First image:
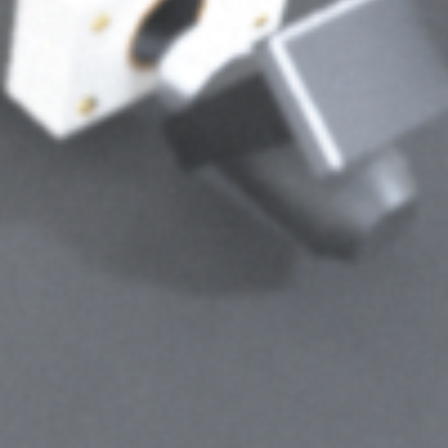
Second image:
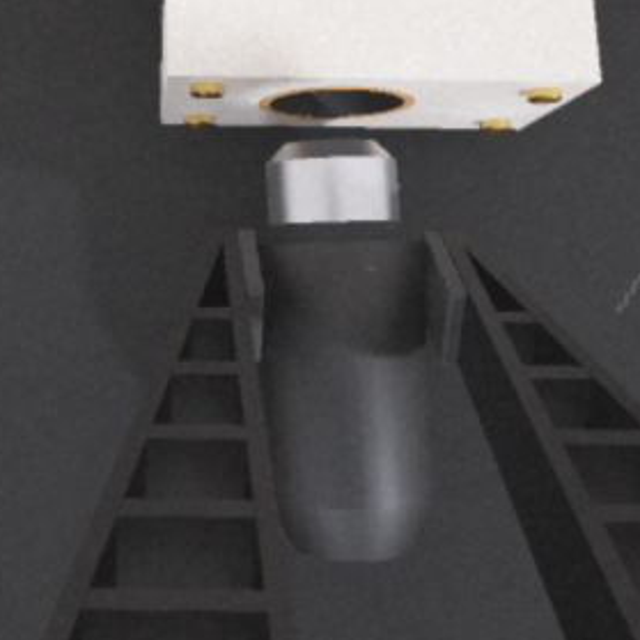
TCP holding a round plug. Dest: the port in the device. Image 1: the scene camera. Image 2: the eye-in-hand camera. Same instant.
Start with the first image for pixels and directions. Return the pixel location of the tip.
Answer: (181,53)
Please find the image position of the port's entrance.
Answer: (167,23)
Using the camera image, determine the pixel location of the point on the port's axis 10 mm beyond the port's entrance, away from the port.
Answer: (203,52)
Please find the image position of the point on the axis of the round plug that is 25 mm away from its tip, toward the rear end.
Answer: (273,133)
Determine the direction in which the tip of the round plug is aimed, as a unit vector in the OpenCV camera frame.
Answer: [-0.58, -0.64, 0.50]
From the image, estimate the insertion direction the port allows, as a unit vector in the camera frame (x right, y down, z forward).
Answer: [-0.55, -0.61, 0.57]
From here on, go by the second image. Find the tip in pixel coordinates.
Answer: (329,143)
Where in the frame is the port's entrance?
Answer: (336,103)
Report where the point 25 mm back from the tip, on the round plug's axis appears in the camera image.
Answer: (339,323)
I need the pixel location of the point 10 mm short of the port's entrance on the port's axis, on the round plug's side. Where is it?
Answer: (338,173)
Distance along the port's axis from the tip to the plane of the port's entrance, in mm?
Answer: 5.2 mm
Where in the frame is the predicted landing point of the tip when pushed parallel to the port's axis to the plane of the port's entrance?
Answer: (328,108)
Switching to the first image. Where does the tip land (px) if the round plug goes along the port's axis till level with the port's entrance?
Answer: (163,38)
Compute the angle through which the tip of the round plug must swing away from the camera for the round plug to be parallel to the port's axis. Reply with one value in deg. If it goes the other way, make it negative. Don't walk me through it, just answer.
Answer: 5
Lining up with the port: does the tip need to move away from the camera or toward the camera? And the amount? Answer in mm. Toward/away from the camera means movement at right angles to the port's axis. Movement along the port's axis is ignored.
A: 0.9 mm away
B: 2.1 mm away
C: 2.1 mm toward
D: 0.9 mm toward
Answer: C
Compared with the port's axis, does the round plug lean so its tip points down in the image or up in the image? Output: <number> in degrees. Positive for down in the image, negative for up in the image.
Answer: -1
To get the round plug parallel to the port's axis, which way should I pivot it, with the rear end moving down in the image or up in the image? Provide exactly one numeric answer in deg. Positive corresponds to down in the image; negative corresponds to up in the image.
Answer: -1
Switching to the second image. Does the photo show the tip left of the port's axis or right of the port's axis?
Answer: left
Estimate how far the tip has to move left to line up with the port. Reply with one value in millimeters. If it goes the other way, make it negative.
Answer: -1.2
